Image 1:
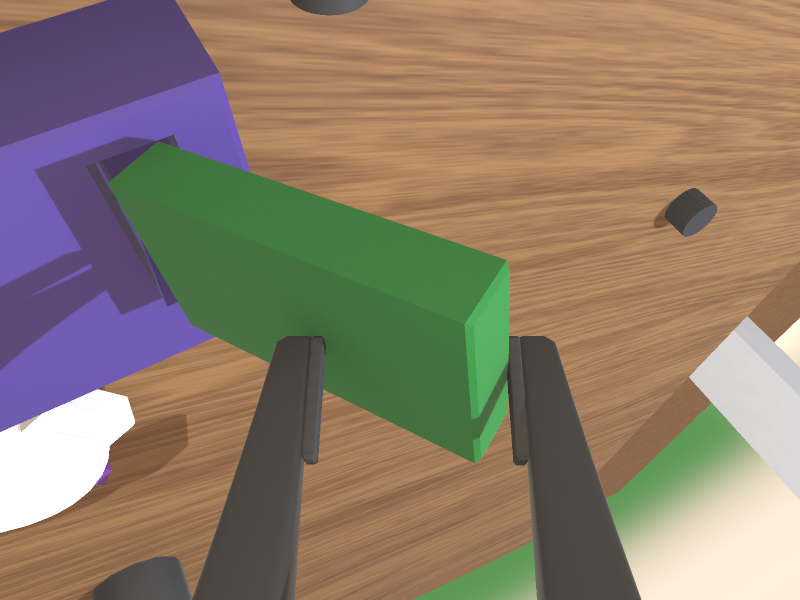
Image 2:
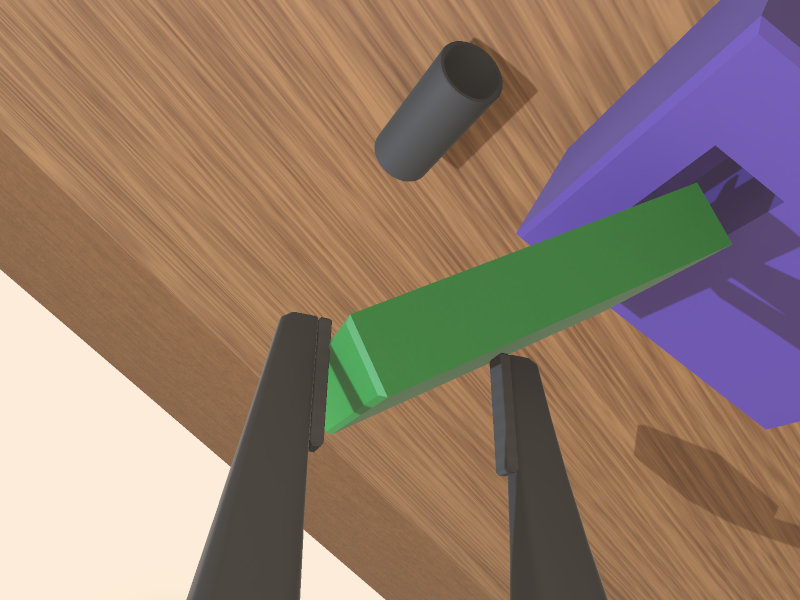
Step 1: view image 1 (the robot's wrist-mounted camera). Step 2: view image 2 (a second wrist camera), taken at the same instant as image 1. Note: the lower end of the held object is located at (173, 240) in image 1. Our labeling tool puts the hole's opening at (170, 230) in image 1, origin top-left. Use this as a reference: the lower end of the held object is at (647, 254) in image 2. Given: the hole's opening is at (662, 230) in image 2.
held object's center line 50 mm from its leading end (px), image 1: (378, 327)
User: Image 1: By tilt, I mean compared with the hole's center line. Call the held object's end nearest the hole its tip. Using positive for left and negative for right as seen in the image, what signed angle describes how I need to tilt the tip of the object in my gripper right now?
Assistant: -31°
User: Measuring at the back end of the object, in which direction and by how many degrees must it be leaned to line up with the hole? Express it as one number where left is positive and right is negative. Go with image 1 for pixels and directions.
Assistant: +31°
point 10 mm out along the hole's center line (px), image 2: (648, 263)
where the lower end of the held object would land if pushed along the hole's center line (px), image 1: (165, 222)
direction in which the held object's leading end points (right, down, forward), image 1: [-0.85, -0.34, 0.41]
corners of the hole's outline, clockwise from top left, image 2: (570, 252), (715, 145), (784, 202), (623, 294)
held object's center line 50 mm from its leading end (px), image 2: (444, 339)
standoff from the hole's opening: 5.5 mm
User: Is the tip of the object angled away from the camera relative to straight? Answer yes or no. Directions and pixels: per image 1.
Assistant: yes
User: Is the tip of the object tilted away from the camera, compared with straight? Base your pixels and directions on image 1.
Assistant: Yes
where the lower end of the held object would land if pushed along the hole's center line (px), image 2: (654, 236)
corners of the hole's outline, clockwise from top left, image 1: (85, 166), (173, 134), (233, 278), (167, 306)
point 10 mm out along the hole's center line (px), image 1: (184, 262)
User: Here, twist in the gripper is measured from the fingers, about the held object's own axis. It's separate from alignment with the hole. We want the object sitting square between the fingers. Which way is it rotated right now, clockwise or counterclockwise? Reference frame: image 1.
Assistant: Right now it's rotated counterclockwise, by 11°.
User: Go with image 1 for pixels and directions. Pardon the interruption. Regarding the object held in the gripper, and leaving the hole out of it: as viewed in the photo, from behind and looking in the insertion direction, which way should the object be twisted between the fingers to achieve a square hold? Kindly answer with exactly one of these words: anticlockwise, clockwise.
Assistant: clockwise
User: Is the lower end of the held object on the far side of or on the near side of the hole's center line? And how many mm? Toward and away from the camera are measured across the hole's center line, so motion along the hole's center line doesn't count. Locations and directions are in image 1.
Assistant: near side, 2.5 mm
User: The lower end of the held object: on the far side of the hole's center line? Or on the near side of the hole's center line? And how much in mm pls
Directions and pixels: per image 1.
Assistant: near side, 2.5 mm
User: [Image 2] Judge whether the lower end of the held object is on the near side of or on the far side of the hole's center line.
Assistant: far side
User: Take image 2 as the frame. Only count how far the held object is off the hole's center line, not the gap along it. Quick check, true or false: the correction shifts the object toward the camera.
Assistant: True
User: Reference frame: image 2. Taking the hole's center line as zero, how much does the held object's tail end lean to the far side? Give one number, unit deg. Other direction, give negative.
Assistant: -8
